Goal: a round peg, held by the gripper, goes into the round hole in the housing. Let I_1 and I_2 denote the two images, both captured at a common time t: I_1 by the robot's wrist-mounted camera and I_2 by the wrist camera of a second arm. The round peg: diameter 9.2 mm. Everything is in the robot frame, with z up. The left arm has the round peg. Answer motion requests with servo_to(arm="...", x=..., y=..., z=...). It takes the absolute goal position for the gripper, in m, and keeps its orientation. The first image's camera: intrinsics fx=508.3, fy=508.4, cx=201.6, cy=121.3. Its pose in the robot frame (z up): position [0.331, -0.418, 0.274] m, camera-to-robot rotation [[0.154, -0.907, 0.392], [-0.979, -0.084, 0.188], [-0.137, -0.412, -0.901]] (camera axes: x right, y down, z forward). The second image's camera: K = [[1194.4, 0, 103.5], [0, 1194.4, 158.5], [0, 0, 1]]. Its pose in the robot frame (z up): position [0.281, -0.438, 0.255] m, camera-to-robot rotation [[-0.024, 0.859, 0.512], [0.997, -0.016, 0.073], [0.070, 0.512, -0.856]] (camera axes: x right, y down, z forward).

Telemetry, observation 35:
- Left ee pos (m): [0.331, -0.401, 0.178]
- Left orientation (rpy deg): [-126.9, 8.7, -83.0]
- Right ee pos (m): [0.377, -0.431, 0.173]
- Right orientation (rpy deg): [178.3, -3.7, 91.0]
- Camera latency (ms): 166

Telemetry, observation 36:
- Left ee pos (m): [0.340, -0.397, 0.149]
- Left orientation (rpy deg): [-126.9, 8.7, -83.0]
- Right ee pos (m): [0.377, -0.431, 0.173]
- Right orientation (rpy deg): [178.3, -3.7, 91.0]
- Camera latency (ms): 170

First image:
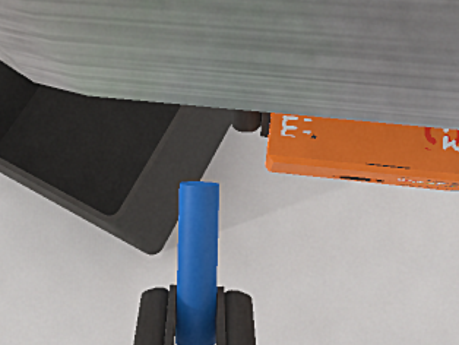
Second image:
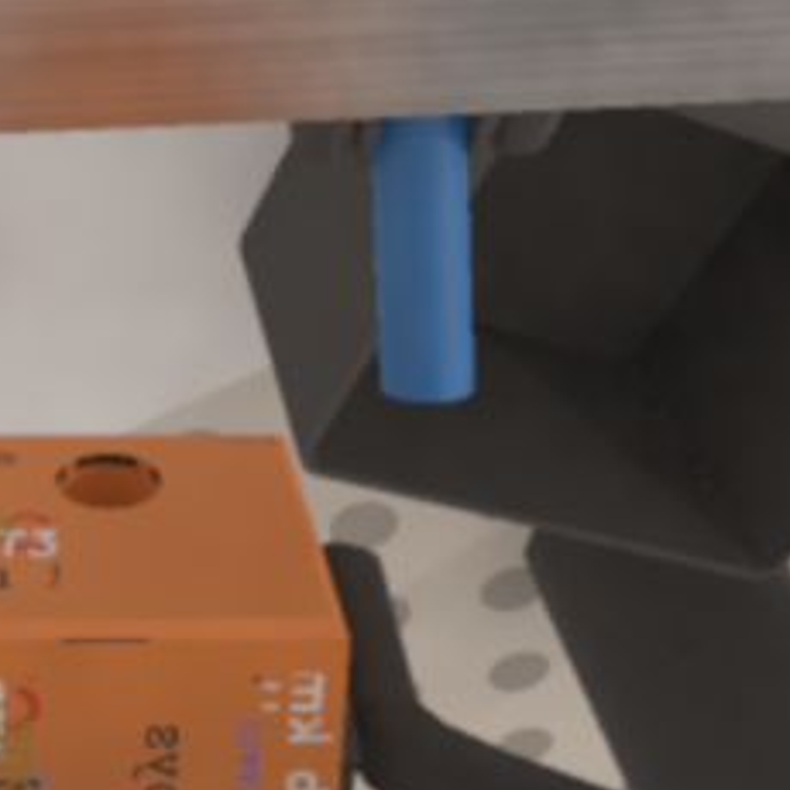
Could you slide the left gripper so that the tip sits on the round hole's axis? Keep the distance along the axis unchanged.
servo_to(arm="left", x=0.338, y=-0.431, z=0.157)

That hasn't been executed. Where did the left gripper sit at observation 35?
[0.331, -0.401, 0.178]

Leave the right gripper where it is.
servo_to(arm="right", x=0.377, y=-0.431, z=0.173)
